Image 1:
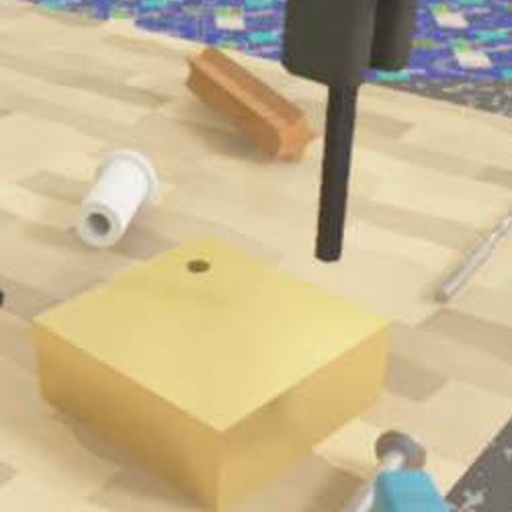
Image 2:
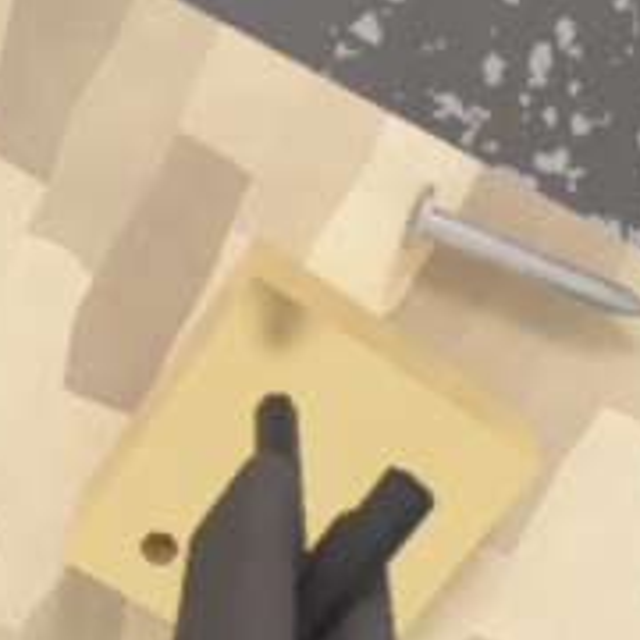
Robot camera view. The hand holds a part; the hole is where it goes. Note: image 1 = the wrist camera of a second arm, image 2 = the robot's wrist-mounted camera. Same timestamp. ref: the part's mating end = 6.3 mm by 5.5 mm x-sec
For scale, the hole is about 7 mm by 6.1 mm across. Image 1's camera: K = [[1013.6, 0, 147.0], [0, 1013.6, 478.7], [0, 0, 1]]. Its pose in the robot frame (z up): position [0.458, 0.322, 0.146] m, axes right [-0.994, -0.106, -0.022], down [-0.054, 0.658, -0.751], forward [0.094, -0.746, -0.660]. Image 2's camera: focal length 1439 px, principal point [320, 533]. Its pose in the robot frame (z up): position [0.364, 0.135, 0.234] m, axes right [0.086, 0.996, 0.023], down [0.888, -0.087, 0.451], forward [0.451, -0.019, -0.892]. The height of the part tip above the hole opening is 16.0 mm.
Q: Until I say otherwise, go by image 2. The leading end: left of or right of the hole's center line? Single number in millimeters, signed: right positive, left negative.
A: 16

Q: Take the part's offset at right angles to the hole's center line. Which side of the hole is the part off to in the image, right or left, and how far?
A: Right, 16 mm

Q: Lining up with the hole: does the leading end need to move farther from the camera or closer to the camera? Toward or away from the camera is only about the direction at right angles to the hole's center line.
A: farther

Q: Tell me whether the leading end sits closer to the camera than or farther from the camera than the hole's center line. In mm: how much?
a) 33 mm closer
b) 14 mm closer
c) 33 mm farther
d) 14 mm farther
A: a
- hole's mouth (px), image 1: [197, 266]
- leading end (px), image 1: [328, 257]
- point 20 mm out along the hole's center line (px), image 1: [198, 188]
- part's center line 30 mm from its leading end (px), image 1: [340, 118]
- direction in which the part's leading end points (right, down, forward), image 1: [0.04, 0.74, 0.67]
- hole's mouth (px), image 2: [159, 548]
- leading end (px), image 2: [276, 409]
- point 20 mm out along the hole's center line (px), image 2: [149, 608]
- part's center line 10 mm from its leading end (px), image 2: [277, 436]
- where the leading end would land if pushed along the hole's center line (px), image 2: [276, 370]
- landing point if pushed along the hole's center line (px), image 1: [321, 321]
